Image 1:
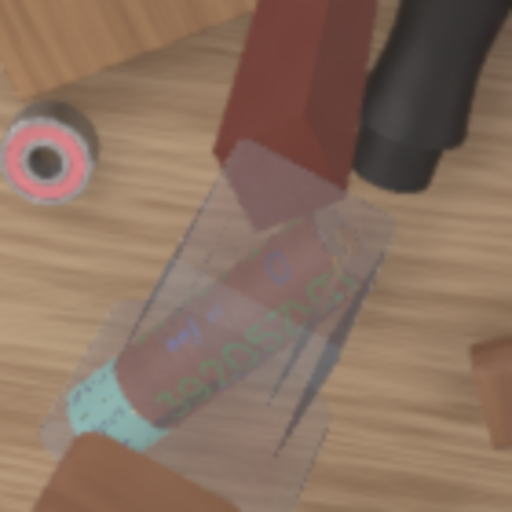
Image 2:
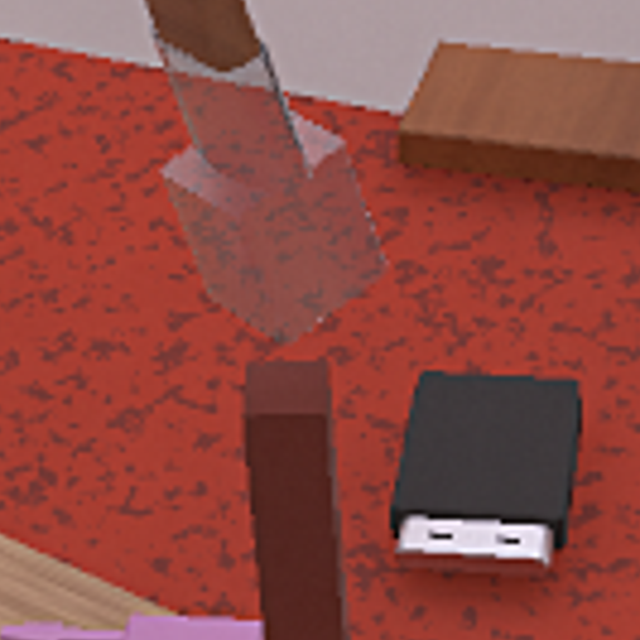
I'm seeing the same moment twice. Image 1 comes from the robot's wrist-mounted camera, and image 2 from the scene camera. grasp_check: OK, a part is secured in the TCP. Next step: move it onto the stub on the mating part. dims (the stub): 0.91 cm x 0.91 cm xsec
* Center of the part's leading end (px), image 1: (286, 238)
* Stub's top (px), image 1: (279, 175)
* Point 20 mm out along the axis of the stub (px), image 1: (253, 286)
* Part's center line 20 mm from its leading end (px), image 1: (211, 385)
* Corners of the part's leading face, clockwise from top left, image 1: (242, 132), (403, 219), (328, 337), (178, 256)
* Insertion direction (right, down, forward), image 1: [0.20, -0.58, 0.79]
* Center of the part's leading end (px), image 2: (299, 285)
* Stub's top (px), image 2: (285, 387)
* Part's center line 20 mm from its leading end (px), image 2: (244, 137)
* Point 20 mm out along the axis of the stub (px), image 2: (272, 240)
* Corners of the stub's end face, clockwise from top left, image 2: (246, 362), (328, 360), (325, 413), (241, 415)
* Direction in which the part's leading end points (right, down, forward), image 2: [0.32, 0.80, 0.51]
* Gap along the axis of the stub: 14 mm
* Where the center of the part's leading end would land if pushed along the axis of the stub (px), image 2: (307, 386)
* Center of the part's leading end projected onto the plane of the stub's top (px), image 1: (302, 164)

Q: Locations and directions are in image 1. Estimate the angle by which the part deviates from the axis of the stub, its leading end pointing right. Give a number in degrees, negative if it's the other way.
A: 9

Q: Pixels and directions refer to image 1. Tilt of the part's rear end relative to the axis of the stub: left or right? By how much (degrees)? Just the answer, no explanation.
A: 9° left

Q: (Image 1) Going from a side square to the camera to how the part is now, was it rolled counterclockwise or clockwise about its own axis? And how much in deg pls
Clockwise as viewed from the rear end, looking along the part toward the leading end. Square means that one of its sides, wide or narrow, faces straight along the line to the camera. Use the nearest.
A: 2° clockwise

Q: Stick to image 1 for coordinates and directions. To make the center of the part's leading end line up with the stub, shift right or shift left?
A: Left

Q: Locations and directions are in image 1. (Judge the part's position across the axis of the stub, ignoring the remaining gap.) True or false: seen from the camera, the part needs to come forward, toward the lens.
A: False

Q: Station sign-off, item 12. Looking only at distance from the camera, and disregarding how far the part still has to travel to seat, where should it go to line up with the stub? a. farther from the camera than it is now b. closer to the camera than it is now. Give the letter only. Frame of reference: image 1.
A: a

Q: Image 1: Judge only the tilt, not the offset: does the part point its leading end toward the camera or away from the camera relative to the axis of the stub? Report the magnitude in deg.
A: 8° toward

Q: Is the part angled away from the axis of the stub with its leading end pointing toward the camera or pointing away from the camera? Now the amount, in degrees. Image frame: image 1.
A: 8° toward

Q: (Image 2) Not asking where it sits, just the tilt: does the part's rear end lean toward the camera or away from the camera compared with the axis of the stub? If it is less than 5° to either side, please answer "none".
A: none
